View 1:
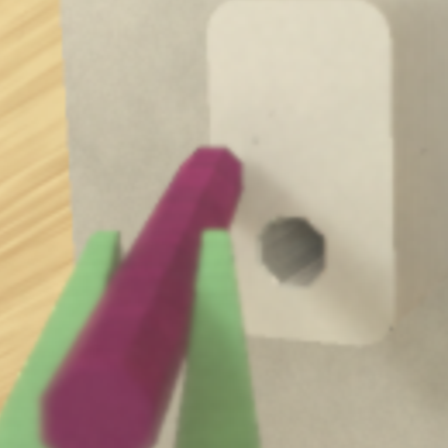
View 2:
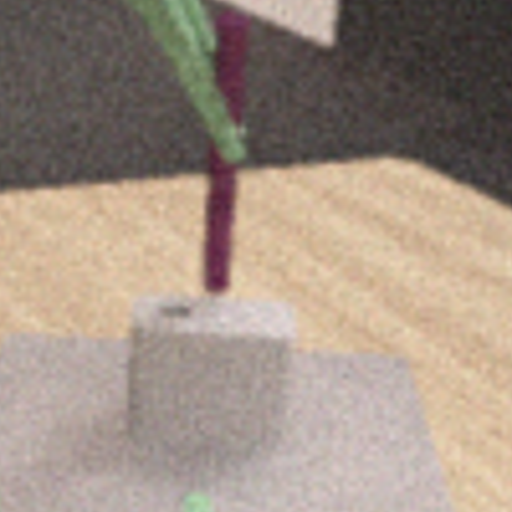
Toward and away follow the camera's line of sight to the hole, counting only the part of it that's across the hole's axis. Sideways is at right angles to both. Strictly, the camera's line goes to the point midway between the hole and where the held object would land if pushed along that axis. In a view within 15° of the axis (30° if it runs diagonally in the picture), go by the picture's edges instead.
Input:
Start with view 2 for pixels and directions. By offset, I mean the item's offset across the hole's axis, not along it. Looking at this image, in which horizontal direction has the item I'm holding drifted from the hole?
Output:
To the right.
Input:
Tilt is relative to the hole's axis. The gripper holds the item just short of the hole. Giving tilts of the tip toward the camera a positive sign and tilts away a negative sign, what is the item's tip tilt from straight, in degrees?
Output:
-20°
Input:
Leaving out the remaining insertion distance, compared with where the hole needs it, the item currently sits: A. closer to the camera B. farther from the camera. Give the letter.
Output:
B
